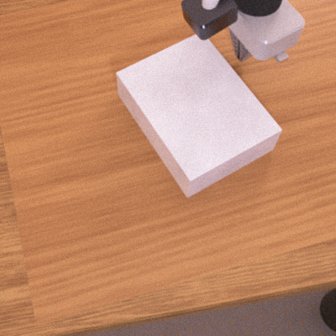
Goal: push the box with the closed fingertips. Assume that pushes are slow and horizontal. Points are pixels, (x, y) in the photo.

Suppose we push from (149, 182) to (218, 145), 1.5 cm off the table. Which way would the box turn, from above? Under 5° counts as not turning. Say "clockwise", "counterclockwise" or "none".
counterclockwise
